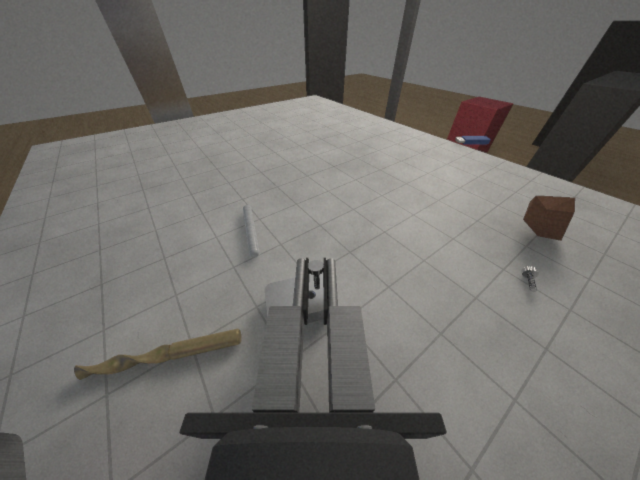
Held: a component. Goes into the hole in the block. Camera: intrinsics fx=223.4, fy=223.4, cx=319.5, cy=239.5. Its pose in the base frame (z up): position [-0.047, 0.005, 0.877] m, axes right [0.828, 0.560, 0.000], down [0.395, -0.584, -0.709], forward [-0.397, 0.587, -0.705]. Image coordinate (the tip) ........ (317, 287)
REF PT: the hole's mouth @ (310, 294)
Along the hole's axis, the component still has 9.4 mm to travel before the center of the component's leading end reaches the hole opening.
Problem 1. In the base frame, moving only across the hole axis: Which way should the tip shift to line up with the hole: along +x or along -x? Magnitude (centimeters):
-x, 0.39 cm

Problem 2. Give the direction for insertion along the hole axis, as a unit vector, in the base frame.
[0.00, 0.00, -1.00]

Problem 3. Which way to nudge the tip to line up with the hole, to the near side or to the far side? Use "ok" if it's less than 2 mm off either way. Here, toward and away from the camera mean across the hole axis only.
ok

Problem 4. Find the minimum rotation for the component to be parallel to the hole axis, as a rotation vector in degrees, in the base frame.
[4, 6, 0]

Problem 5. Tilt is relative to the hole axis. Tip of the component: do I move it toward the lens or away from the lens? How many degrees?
Away from the lens, 6.8°

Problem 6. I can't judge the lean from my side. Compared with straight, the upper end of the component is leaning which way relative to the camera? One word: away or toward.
away

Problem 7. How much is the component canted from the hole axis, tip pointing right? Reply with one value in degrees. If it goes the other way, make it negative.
+1.8

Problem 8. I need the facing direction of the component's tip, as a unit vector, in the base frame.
[0.10, -0.08, -0.99]

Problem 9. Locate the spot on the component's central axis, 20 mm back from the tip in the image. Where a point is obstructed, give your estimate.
(315, 265)

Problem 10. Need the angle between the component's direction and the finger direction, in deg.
96.7°

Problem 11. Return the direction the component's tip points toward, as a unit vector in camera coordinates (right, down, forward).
[0.04, 0.79, 0.62]

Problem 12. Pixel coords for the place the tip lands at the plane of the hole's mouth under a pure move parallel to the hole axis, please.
(317, 295)
